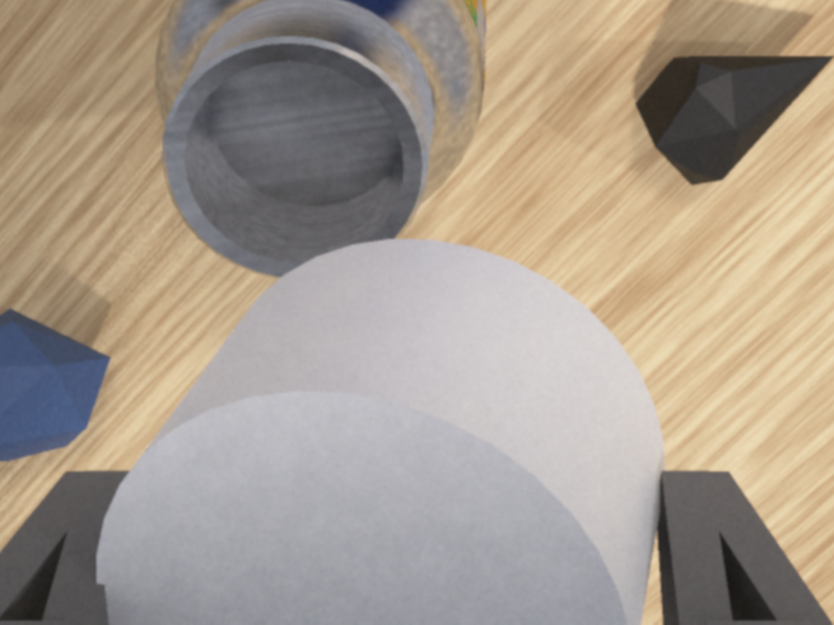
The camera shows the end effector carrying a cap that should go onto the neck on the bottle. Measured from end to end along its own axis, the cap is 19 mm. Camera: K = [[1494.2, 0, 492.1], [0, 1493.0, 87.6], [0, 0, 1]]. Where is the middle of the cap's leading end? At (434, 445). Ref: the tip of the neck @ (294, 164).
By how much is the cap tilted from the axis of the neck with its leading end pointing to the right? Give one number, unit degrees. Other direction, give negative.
11

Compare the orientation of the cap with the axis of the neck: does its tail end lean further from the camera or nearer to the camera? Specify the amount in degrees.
further, 3 degrees

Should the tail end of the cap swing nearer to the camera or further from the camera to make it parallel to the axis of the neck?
nearer
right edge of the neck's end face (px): (420, 187)
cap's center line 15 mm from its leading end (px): (374, 588)
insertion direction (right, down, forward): [0.00, -0.35, 0.94]
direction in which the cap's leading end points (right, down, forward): [0.20, -0.34, 0.92]
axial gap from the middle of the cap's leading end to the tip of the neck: 44.2 mm
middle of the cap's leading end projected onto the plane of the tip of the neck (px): (451, 182)
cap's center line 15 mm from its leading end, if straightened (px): (425, 590)
